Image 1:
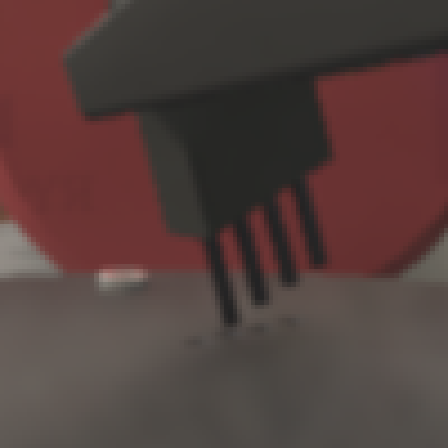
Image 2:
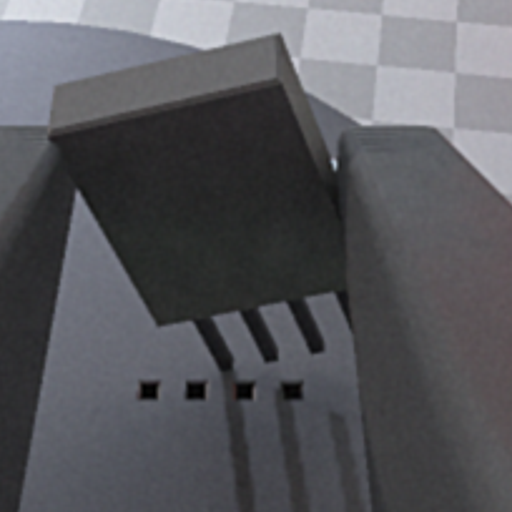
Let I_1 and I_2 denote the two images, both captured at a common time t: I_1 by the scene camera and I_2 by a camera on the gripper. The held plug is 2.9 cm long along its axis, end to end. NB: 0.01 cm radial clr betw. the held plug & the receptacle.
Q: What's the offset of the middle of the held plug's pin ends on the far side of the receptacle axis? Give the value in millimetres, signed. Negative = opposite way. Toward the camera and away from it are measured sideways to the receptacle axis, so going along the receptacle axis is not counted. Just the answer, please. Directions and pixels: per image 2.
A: +2
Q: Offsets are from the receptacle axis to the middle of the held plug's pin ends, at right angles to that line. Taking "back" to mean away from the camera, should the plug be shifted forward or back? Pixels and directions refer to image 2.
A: forward
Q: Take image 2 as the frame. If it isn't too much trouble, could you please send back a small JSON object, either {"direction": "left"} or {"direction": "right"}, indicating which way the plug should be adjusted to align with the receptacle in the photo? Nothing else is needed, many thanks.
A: {"direction": "left"}
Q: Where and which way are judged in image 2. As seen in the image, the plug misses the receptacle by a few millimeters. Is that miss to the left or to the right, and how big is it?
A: To the right, 5 mm
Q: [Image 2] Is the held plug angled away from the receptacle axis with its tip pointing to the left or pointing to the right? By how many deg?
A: Right, 18 deg
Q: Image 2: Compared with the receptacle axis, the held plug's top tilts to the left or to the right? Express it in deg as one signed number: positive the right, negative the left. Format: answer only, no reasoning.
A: -18
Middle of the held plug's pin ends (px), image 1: x=276, y=294
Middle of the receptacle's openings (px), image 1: x=247, y=331
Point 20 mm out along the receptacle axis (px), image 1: x=241, y=79
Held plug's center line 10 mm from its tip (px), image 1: x=247, y=181
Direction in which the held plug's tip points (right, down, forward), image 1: [0.29, 0.88, 0.37]
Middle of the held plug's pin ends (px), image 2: x=294, y=352
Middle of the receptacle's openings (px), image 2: x=220, y=390
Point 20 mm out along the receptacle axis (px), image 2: x=219, y=209
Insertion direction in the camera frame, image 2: [-0.02, 0.76, 0.64]
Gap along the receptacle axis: 2 mm
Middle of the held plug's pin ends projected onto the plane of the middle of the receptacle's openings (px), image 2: x=294, y=367
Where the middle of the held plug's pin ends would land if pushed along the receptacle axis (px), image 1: x=276, y=318
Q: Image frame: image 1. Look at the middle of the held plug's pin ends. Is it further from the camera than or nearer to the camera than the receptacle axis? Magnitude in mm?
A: Further, 5 mm
